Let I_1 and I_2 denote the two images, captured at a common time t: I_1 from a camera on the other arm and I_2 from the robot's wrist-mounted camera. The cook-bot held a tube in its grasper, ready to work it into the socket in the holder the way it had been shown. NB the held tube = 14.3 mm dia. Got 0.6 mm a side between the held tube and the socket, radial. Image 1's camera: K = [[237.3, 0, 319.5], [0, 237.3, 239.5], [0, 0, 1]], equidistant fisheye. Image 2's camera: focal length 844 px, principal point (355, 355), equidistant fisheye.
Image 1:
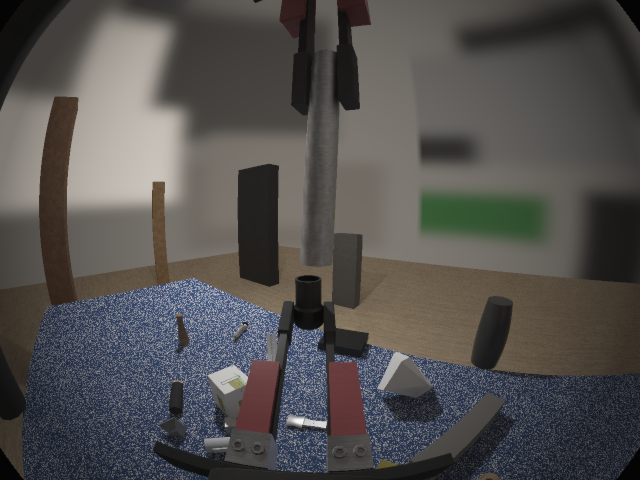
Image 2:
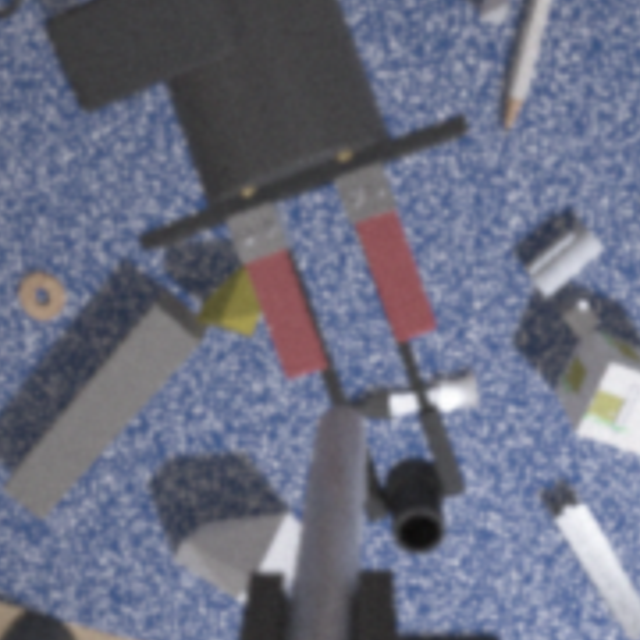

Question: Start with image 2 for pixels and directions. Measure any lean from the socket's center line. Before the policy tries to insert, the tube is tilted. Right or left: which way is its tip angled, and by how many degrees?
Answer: Right, 2 degrees
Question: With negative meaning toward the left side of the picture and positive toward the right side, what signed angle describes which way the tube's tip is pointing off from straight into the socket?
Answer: +2°
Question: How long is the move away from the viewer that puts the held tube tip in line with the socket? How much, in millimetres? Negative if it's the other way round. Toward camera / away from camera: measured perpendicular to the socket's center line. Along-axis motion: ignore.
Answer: 52.7
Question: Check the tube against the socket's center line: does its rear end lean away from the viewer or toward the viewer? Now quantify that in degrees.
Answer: 1° away
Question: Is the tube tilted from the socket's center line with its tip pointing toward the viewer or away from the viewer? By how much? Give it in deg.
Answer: 1° toward
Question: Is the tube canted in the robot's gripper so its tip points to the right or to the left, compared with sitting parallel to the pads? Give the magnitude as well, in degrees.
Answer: 2° right
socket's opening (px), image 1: (308, 278)
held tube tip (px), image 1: (316, 263)
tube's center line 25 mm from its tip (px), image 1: (318, 206)
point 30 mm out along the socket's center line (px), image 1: (308, 235)
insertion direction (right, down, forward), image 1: [-0.01, 0.99, 0.12]
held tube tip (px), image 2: (341, 428)
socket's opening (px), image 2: (419, 532)
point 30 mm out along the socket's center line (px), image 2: (426, 586)
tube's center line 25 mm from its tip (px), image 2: (336, 474)
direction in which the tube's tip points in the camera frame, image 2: [0.03, -0.39, 0.92]
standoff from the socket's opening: 23.6 mm
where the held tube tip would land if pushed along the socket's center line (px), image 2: (342, 394)
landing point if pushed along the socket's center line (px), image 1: (316, 311)
